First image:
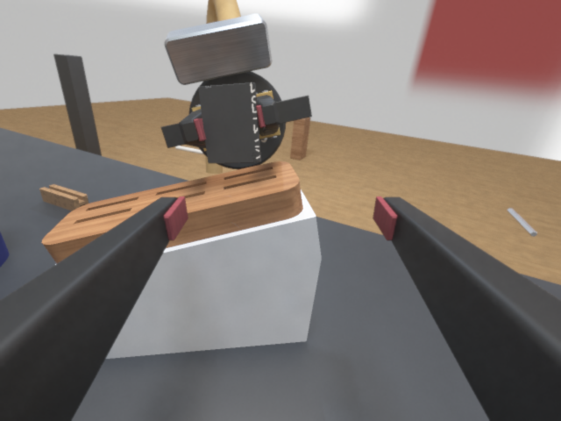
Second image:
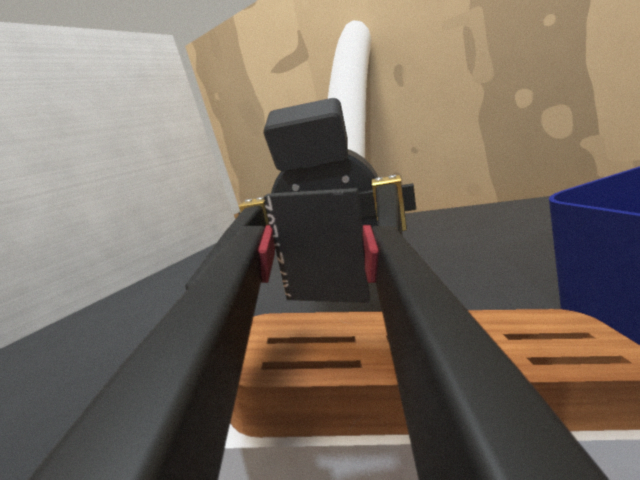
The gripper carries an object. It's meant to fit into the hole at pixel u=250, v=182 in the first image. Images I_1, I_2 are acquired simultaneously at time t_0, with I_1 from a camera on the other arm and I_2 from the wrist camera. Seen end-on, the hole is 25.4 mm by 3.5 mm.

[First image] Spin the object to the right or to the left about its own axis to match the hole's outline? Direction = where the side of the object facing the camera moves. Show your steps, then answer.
Across its leading end, its midline runs from (209, 163) to (260, 161)
Matched to the hole, that would run from (207, 164) to (261, 160)
So it's rolled about 17° to the left
=> Right
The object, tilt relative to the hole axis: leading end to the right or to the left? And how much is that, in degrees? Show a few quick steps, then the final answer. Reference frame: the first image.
Leading end at (234, 162)
30 mm back along its center line: (227, 90)
If it were straight, that would be at (215, 91)
The difference has a component of 11.4 px to the right
At about 2.49 px/mm, that's 11.4 / 2.49 = 4.6 mm
Its back end leans asin(4.6 / 30) = 9° that way, so its leading end points to the left
=> Left, 9°
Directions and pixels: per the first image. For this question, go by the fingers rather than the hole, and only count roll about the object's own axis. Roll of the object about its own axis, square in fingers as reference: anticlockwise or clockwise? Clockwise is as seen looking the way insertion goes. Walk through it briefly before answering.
Across its leading end, its midline runs from (209, 163) to (260, 161)
Square in the fingers, that would run from (207, 164) to (261, 160)
So it's rolled about 16° clockwise
=> Clockwise
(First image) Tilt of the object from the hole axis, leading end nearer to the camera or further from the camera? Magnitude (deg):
Nearer, 10°
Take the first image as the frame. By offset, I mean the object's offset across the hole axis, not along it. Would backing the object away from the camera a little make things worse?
No
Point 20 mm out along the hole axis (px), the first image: (239, 140)
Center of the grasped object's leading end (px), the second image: (327, 299)
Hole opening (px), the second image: (311, 339)
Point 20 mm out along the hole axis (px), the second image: (310, 273)
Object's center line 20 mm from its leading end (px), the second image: (316, 236)
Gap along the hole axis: 11.5 mm
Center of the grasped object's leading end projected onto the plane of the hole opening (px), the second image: (327, 336)
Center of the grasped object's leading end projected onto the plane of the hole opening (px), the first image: (240, 186)
